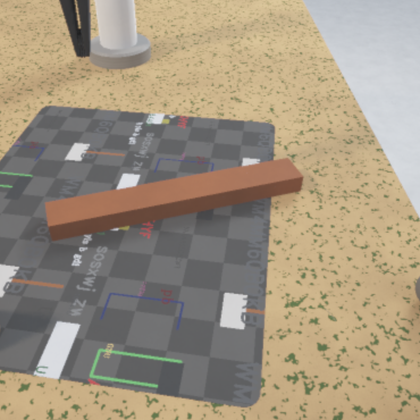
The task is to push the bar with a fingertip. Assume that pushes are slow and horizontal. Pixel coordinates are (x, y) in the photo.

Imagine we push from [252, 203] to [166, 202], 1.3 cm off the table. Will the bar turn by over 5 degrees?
No
